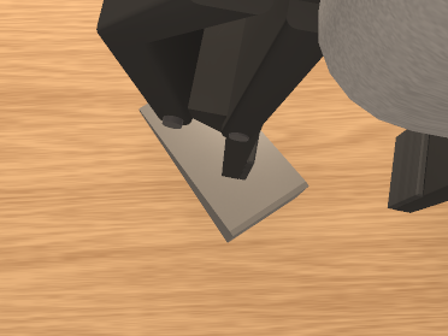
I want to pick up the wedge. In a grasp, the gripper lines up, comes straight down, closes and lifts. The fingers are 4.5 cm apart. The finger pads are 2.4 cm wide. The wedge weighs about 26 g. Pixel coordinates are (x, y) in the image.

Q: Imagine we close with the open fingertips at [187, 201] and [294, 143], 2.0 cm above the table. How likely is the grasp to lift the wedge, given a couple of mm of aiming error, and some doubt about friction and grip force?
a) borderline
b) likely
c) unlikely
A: a
